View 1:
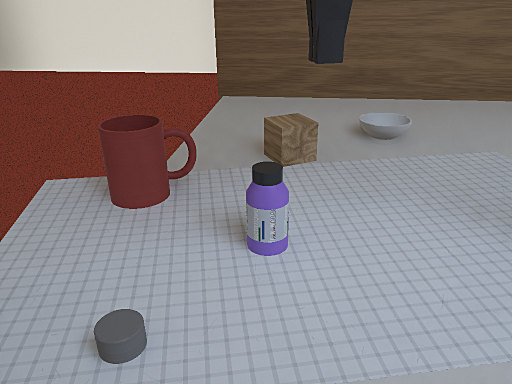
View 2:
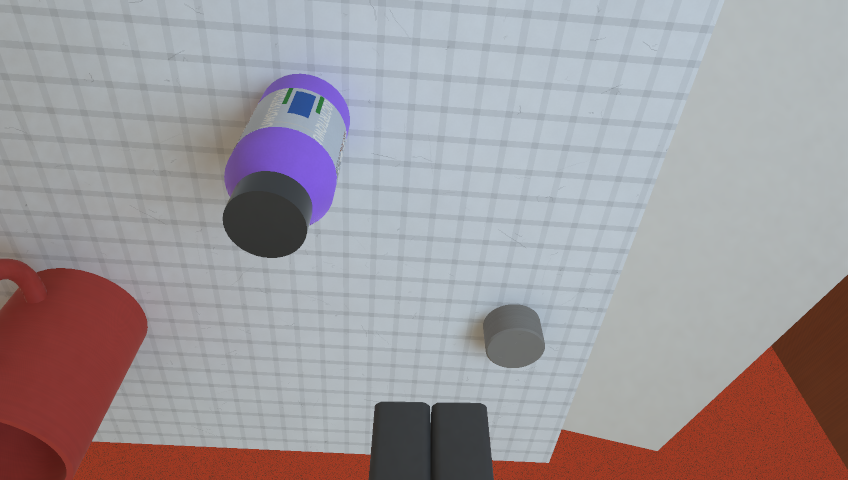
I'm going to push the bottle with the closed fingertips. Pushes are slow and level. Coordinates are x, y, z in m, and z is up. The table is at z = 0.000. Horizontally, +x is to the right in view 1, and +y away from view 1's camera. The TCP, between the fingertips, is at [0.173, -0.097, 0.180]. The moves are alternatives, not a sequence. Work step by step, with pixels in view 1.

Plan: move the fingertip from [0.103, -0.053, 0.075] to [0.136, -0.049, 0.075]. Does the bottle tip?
Center of mass: [267, 211]
Path: [232, 175] to [269, 174]
The push is 0.075 m up, and the edge of the base is 0.020 m past the center of mass.
Tipping takes table friction over about 0.3, and most tables have more.
Answer: Yes

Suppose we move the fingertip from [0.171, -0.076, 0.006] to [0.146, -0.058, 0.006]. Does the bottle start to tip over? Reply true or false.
Center of mass: [267, 211]
Path: [307, 253] to [280, 243]
The push is 0.006 m up, and the edge of the base is 0.020 m past the center of mass.
Tipping takes table friction over about 3.3, and most tables have less.
Answer: false

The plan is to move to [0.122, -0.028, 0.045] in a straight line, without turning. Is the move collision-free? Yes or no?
Path of the gripper's tip: [325, 61] to [254, 193]
Height above the table: 0.180 m to 0.045 m
After 0.117 m, a finger hits the bottle at [279, 165].
Answer: No
